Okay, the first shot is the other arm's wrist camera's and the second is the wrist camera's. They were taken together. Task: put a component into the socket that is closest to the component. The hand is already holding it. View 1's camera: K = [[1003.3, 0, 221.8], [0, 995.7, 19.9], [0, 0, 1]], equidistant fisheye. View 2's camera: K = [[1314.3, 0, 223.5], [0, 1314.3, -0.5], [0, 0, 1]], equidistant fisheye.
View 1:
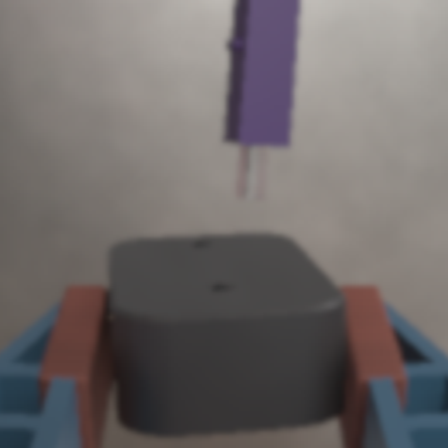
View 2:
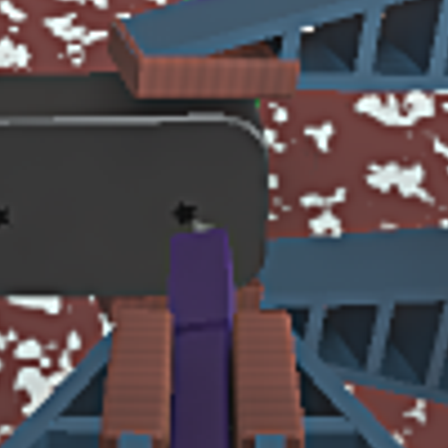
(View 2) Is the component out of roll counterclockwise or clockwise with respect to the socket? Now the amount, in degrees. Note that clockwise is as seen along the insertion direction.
Unclear from this view: probably between 25° clockwise and 14° counterclockwise. I'd look again from closer, or from another side.
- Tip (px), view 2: (202, 232)
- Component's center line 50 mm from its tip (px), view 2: (202, 434)

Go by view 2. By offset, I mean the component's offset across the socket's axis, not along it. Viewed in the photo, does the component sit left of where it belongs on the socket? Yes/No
No

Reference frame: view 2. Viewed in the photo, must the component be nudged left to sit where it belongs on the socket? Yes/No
Yes
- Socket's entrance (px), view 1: (220, 287)
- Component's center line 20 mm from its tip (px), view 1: (263, 45)
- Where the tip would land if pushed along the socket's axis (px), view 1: (253, 289)

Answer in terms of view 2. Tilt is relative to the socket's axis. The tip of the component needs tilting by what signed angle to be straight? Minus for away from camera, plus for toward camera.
+7°

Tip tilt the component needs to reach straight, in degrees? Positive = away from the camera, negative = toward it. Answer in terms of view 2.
-7°
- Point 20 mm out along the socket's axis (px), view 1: (216, 139)
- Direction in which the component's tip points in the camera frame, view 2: [-0.01, -0.24, 0.97]

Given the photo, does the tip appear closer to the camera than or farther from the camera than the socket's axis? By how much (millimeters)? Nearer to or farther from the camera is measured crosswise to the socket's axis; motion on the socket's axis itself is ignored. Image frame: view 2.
Closer, 3.9 mm

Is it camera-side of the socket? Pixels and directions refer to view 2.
Yes.
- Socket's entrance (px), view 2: (184, 214)
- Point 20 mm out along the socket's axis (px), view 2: (192, 289)
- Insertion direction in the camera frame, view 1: [0.03, 1.00, 0.00]
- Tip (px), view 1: (251, 198)
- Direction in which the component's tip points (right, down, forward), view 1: [-0.08, 0.99, -0.09]

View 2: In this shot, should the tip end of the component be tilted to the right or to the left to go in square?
It should be tilted to the left.

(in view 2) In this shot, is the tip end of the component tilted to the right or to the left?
It's tilted to the right.
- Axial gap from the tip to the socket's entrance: 12.2 mm
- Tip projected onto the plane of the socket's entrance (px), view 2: (197, 188)
